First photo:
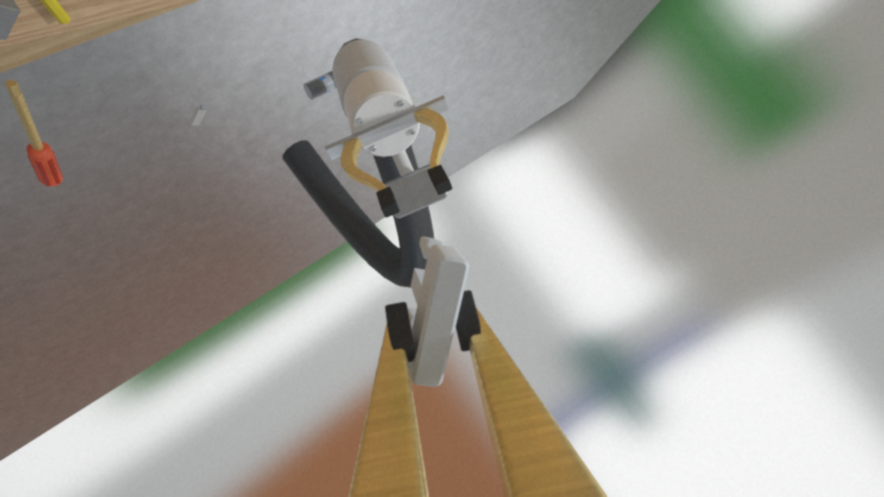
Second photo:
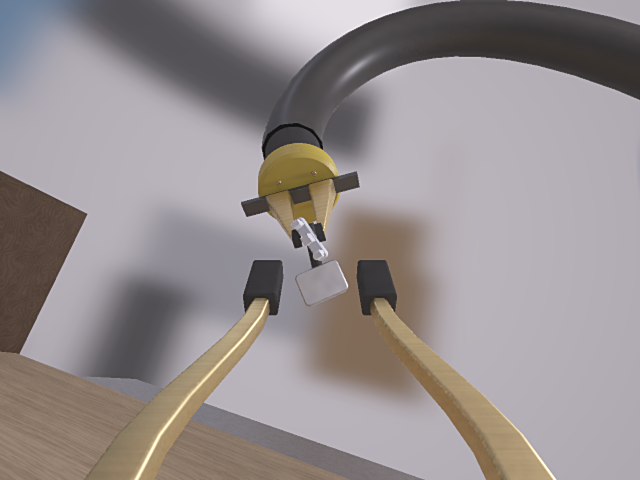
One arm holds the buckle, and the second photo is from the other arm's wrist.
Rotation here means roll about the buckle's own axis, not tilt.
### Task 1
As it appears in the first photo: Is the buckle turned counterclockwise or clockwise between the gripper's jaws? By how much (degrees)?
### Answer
21° clockwise
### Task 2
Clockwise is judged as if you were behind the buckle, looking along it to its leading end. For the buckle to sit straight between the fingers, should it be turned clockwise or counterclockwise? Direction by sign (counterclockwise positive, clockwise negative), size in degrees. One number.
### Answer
21
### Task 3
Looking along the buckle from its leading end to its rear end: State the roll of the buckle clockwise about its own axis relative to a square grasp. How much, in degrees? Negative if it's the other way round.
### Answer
-21
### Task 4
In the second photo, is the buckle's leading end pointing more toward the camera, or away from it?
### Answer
toward
